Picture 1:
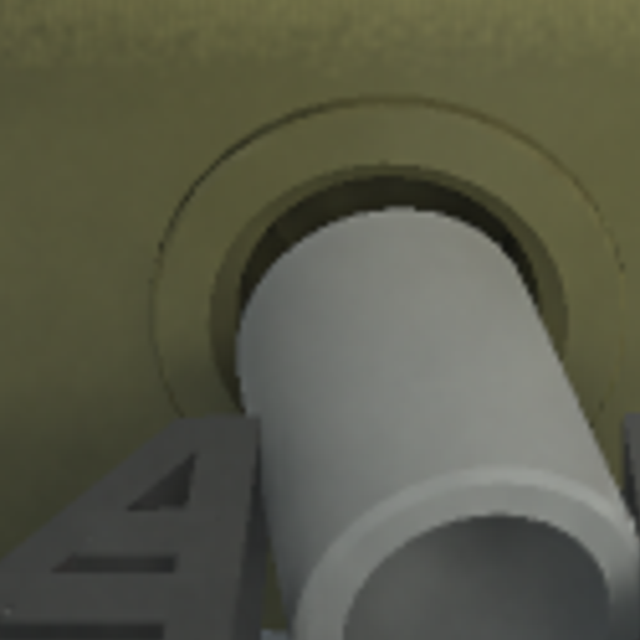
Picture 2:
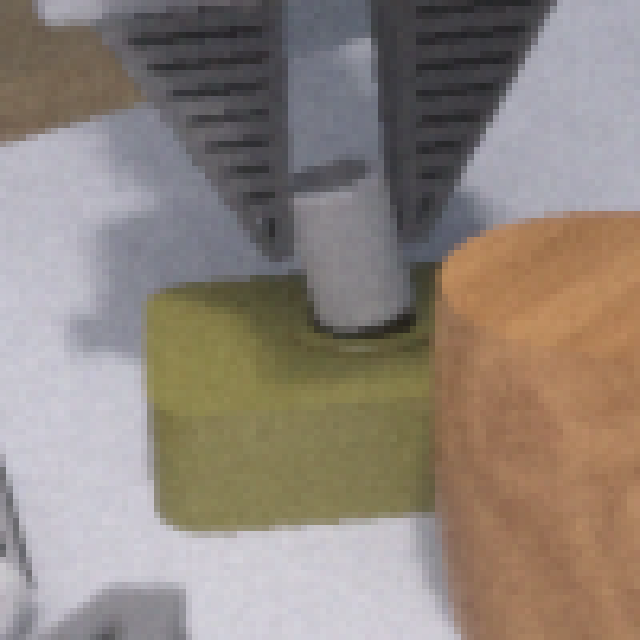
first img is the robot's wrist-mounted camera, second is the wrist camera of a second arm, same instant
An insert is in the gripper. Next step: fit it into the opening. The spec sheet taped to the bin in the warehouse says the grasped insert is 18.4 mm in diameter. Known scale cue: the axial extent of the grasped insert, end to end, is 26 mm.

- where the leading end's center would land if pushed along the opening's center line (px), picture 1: (386, 326)
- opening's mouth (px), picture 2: (364, 313)
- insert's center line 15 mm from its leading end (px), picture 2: (346, 231)
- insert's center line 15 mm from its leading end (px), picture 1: (434, 494)
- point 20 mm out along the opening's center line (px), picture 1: (382, 527)

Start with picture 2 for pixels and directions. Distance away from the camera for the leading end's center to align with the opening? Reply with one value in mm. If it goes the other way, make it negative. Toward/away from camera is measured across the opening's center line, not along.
0.0
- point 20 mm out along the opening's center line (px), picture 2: (361, 212)
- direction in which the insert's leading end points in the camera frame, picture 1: [-0.18, -0.36, 0.92]
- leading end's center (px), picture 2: (364, 304)
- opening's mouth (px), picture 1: (388, 327)

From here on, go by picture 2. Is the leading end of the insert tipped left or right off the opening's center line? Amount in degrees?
11° right

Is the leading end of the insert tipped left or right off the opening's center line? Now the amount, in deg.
11° right
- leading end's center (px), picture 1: (386, 343)
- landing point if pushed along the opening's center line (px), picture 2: (365, 313)
